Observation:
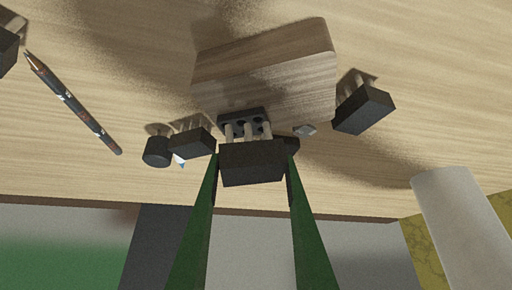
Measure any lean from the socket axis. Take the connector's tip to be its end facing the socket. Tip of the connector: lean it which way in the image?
Right
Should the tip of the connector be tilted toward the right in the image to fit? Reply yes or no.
yes
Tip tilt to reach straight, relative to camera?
3° toward the camera.
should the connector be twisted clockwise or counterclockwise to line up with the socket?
counterclockwise
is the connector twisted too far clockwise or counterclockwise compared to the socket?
clockwise
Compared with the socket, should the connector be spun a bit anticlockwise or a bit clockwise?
anticlockwise
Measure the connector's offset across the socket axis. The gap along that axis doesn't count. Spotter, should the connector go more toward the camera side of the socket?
No
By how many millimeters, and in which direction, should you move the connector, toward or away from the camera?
11.4 mm away from the camera
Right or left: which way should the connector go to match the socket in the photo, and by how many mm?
Left, 2.1 mm
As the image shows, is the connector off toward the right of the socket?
Yes
